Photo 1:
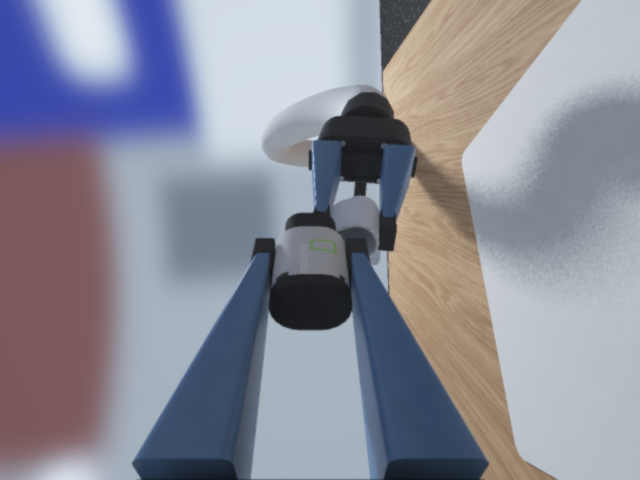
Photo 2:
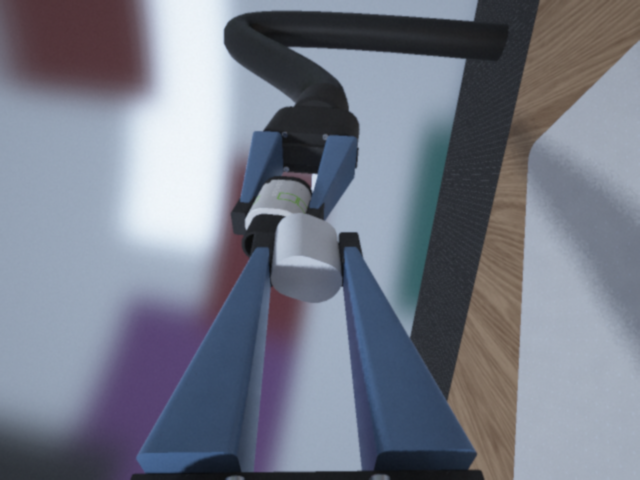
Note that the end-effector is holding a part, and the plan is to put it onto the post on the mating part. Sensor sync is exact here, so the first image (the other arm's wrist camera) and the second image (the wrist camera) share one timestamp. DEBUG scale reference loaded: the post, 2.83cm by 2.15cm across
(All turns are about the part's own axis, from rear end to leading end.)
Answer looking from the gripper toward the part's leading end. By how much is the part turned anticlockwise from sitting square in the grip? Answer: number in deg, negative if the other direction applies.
-25
